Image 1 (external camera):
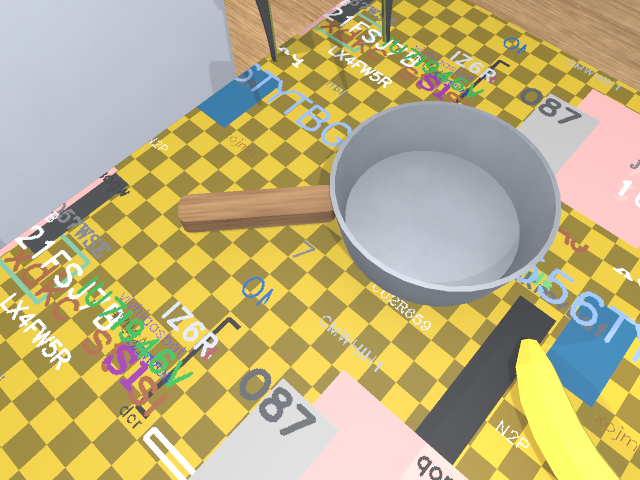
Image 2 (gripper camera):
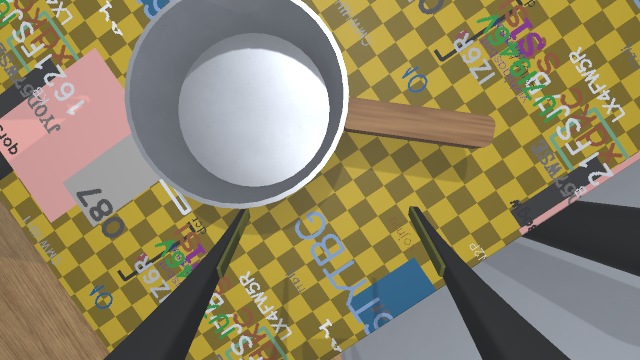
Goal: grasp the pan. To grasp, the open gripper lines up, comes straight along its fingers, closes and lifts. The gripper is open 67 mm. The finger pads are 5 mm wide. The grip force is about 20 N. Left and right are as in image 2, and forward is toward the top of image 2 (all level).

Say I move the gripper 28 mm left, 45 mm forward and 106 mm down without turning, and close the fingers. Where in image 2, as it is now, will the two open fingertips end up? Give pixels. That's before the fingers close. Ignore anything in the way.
(255, 138) and (335, 136)

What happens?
It swings in the fingers, since they grip too far from its center of mass.

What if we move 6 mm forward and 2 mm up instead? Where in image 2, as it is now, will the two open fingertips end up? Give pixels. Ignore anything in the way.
(248, 199) and (410, 196)

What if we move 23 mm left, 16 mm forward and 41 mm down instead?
(231, 173) and (346, 171)
